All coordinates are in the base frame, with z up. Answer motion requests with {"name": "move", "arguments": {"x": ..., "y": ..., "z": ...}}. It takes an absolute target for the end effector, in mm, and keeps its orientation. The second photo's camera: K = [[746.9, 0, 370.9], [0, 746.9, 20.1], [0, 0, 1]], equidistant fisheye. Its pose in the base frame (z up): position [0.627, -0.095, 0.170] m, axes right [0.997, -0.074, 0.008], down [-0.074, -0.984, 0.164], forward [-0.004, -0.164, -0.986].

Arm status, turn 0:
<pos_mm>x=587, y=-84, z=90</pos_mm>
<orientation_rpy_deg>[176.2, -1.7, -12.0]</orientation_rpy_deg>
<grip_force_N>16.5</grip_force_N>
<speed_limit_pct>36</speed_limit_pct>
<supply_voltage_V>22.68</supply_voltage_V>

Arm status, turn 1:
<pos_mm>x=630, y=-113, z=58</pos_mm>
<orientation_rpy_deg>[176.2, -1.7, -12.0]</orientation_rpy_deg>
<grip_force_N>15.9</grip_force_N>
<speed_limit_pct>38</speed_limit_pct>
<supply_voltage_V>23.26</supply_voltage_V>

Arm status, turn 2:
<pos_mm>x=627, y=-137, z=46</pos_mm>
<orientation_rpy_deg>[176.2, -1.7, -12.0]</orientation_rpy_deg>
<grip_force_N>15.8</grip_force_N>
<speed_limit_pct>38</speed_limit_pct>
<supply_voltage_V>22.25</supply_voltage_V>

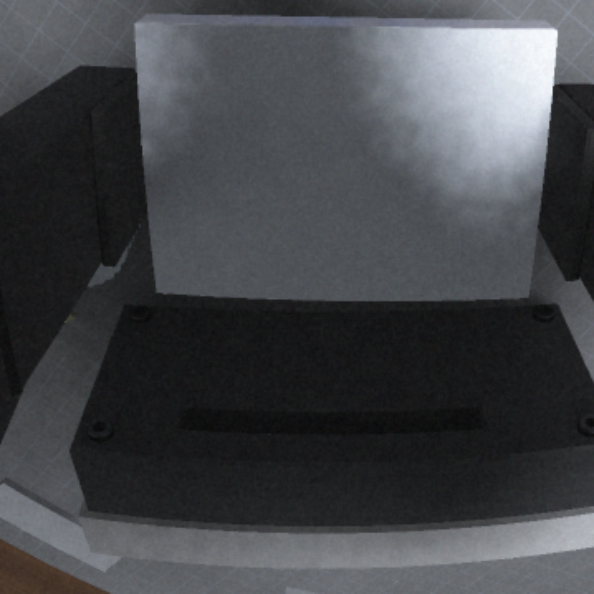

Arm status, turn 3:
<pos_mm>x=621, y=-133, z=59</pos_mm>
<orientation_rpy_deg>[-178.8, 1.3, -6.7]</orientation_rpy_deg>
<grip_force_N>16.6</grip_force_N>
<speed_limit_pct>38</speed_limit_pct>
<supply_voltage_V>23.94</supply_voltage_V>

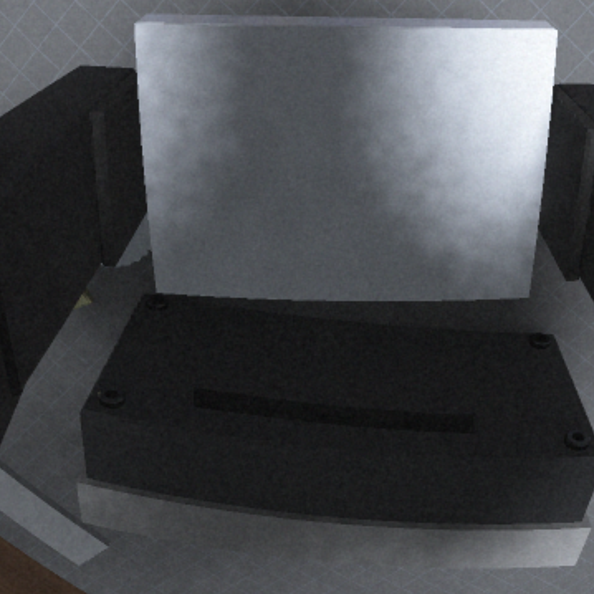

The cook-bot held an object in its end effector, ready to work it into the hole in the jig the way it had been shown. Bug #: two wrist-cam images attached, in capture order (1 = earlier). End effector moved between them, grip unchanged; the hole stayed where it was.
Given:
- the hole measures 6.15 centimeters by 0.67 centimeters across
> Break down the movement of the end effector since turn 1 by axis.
x=-9, y=-20, z=1
